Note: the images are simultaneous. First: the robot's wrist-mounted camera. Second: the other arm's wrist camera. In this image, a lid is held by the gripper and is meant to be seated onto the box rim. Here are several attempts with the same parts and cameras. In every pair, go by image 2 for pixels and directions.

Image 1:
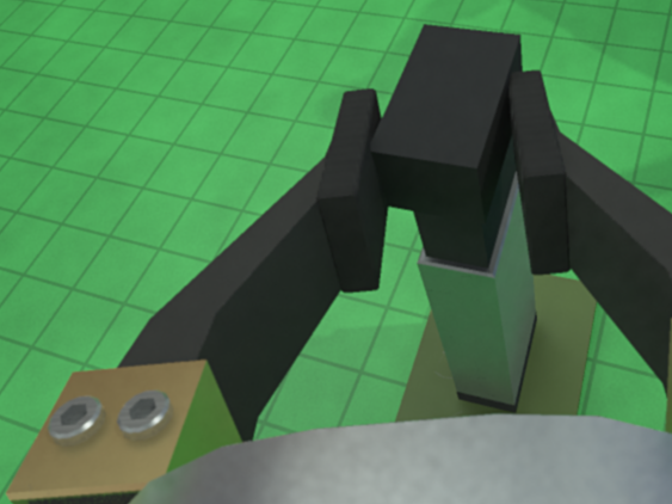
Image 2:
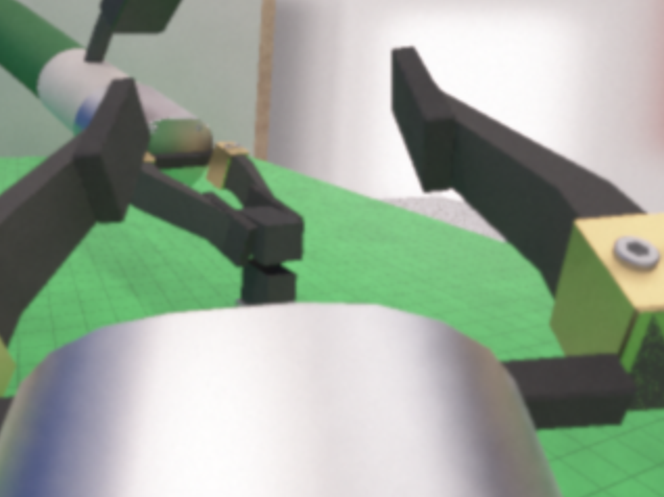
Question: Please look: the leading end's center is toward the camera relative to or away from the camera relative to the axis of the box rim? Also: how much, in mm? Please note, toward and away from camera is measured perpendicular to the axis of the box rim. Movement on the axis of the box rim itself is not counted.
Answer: Away, 2.1 mm
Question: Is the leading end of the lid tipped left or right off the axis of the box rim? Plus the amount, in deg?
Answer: Right, 1 deg
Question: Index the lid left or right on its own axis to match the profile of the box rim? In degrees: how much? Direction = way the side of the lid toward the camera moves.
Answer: 0 deg
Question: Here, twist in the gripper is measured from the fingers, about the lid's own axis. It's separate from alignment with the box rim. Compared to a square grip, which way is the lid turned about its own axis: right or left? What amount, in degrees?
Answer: Left, 19 deg

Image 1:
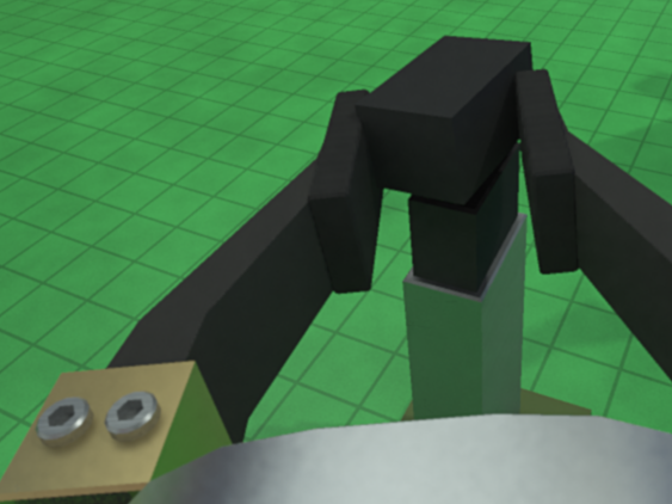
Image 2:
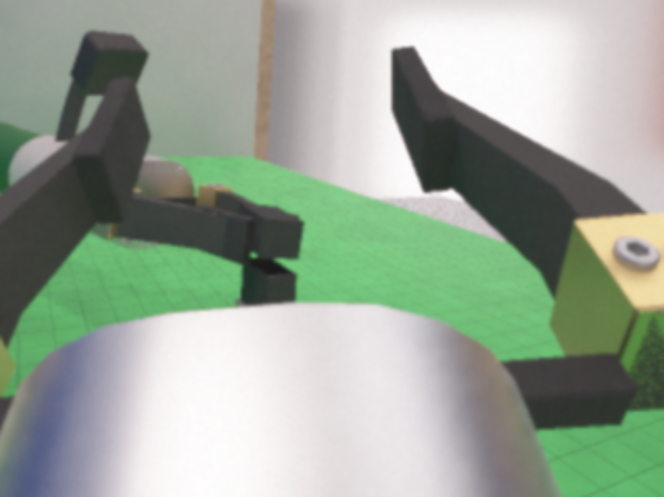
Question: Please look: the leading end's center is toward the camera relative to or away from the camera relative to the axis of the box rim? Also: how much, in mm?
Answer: Away, 3.9 mm
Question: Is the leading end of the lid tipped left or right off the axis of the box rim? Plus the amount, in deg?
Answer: Left, 6 deg
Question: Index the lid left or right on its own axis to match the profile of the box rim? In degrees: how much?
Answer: Right, 6 deg
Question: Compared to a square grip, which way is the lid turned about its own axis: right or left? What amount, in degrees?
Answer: Left, 29 deg

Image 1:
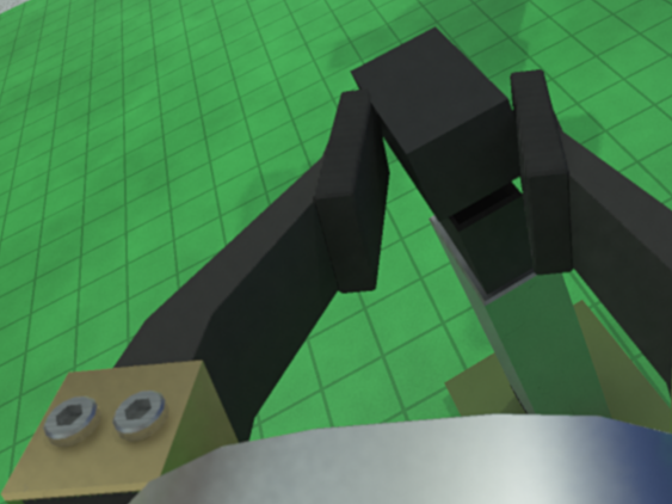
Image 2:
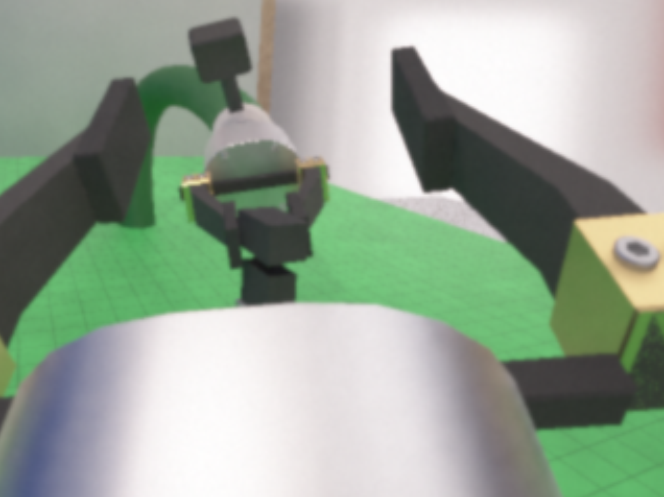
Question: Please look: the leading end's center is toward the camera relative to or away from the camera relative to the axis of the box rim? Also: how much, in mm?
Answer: Toward, 0.5 mm
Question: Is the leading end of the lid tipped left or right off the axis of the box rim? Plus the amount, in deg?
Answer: 0 deg
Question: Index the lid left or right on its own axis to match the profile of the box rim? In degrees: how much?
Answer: 0 deg
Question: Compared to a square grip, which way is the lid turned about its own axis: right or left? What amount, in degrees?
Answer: Right, 23 deg

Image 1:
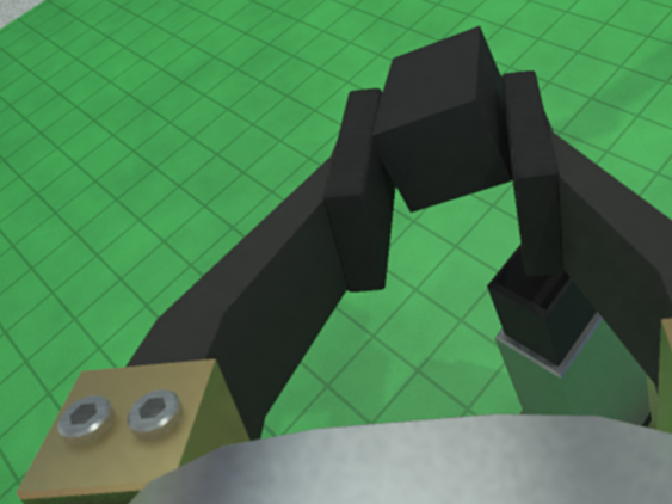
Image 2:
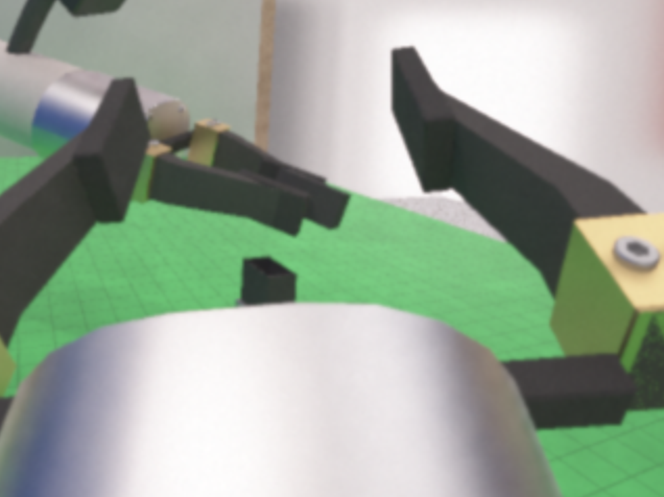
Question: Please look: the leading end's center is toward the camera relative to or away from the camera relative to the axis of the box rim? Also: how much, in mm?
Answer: Away, 9.7 mm
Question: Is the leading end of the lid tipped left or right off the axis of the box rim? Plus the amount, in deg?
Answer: Left, 18 deg
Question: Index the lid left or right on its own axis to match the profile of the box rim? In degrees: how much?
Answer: Left, 41 deg
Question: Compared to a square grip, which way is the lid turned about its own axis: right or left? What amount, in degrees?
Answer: Left, 3 deg

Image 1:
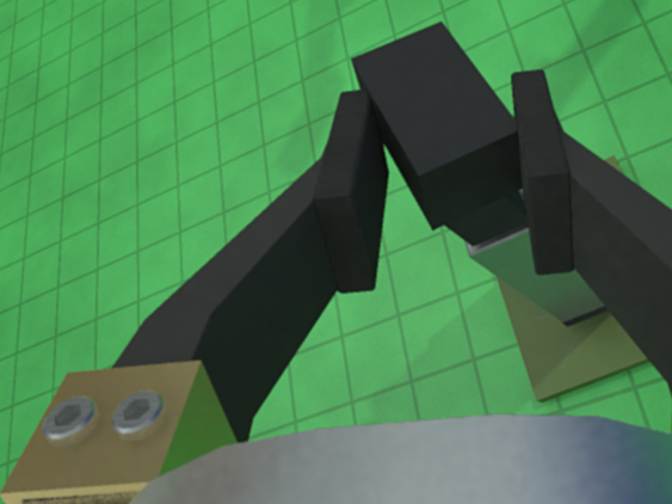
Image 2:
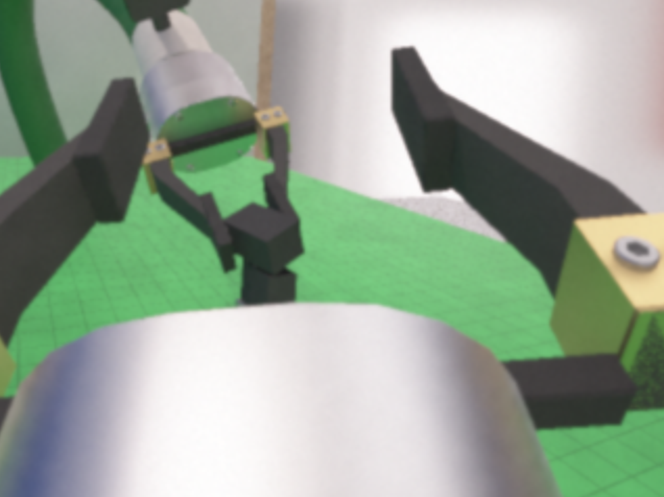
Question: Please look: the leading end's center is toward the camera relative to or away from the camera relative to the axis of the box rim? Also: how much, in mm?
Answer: Away, 2.9 mm
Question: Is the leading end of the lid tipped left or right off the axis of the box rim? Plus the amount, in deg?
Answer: Right, 13 deg
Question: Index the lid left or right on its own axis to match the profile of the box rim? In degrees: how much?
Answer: Left, 13 deg
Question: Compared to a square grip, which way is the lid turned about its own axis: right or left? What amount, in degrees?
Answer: Right, 23 deg

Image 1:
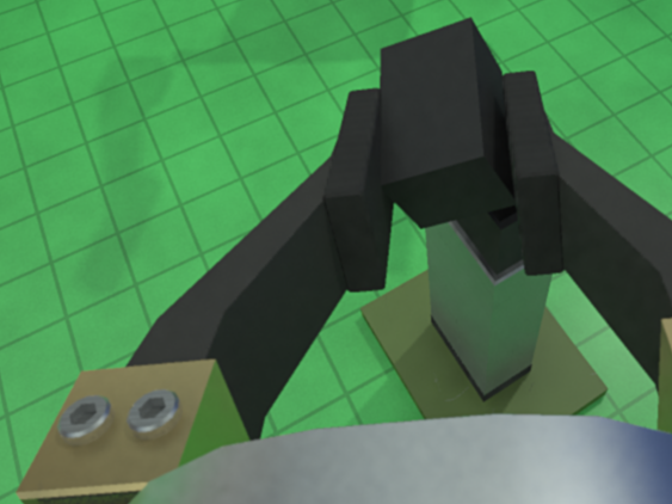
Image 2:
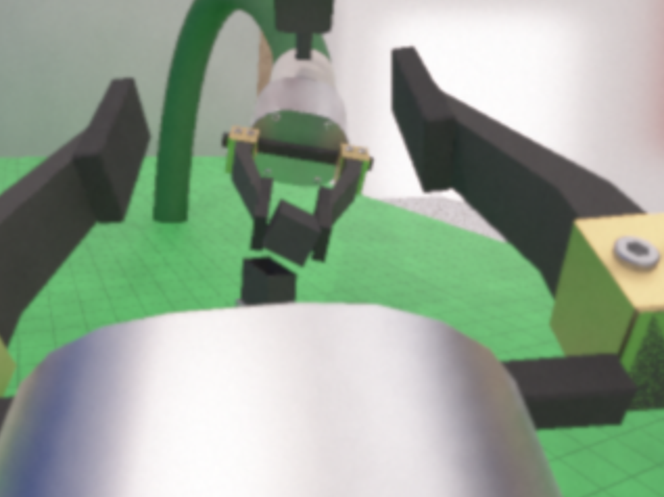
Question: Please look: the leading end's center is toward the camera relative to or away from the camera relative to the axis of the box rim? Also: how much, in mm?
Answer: Away, 1.1 mm
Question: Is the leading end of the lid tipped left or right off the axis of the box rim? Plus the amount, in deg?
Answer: Left, 23 deg
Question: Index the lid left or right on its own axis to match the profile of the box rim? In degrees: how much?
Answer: Right, 30 deg
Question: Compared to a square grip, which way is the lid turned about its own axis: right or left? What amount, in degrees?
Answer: 0 deg
